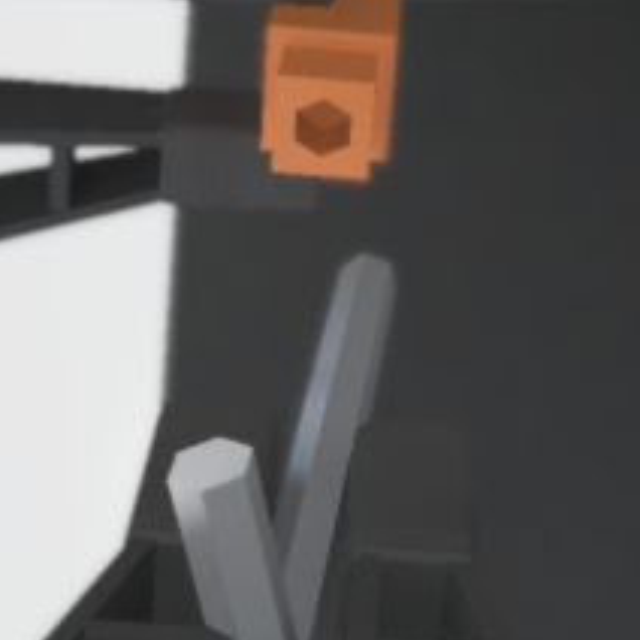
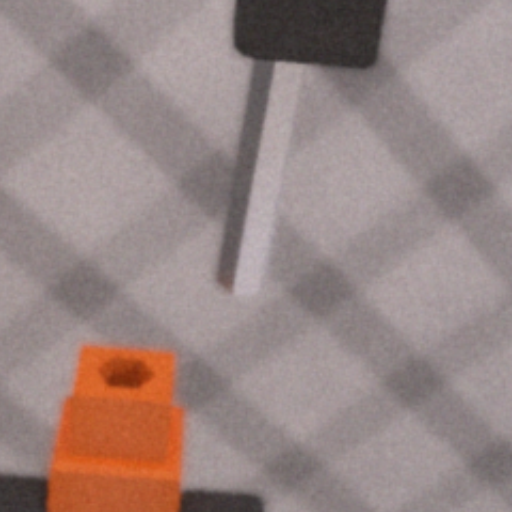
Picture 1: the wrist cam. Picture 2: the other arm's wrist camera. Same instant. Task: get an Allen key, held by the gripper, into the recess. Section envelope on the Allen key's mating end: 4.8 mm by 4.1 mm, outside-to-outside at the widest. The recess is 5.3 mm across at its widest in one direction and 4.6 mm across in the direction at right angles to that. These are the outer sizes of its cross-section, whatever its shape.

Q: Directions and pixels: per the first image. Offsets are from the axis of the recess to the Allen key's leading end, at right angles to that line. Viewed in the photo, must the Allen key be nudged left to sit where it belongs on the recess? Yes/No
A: Yes
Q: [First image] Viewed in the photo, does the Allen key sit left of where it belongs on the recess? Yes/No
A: No
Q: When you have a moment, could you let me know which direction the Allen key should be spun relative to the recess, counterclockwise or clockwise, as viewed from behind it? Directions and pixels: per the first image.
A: Clockwise
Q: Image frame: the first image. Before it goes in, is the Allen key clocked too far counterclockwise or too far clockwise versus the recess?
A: counterclockwise
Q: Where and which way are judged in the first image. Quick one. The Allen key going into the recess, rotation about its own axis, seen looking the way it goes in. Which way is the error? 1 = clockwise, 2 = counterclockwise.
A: 2
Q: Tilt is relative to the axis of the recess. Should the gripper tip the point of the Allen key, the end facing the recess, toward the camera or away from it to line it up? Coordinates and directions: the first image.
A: Away from it
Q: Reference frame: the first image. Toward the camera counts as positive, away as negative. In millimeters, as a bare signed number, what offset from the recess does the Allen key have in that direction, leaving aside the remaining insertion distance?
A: -9.3
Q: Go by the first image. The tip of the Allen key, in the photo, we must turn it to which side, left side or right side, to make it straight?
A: left
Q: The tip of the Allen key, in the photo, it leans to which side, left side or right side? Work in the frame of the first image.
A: right
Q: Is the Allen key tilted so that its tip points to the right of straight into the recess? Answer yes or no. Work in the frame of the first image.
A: yes
